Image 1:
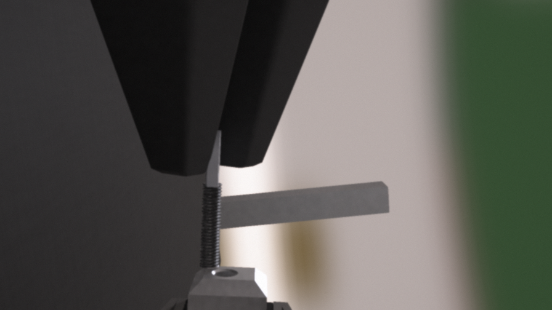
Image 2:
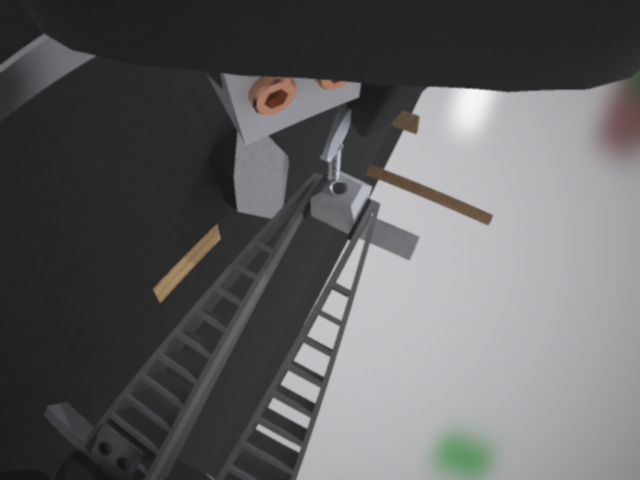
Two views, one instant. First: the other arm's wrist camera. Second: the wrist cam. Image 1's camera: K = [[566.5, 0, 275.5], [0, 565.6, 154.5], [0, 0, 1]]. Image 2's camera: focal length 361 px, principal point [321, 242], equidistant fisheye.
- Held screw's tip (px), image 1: [209, 266]
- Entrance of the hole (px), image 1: [225, 272]
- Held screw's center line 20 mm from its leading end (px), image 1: [212, 168]
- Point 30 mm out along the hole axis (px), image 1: [231, 121]
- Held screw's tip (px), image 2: [333, 176]
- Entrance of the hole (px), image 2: [339, 187]
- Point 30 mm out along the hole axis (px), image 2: [345, 127]
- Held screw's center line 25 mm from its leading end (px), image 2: [336, 126]
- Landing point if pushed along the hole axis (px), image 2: [333, 176]
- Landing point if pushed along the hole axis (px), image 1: [209, 268]
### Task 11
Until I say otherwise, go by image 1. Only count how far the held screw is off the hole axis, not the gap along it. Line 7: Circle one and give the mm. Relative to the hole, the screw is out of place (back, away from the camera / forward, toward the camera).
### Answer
Back, away from the camera, 2.6 mm
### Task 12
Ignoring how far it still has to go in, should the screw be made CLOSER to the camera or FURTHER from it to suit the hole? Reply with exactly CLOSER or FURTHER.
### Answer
CLOSER
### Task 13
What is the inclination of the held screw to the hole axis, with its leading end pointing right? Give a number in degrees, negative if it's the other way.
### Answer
0
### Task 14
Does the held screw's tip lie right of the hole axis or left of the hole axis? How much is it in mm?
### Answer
Left, 3.2 mm
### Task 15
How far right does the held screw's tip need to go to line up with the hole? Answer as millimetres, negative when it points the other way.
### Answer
+3.2
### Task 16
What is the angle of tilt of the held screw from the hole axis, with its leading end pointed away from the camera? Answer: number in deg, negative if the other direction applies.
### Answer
0
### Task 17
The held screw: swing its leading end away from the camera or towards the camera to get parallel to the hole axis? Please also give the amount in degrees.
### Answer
0°
